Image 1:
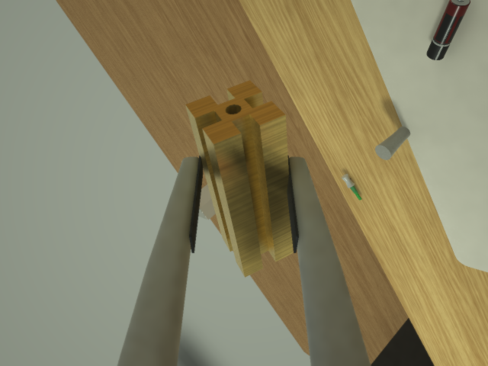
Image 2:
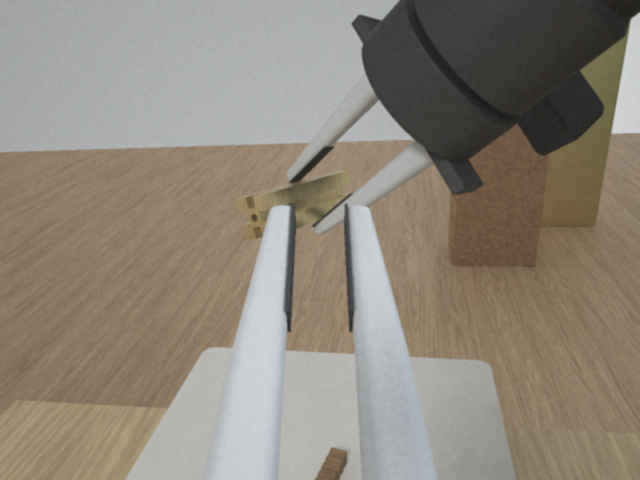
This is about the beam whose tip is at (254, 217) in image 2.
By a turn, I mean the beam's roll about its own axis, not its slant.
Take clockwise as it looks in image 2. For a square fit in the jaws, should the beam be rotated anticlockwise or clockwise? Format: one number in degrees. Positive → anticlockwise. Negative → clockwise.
+26
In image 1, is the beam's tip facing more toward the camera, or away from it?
Away
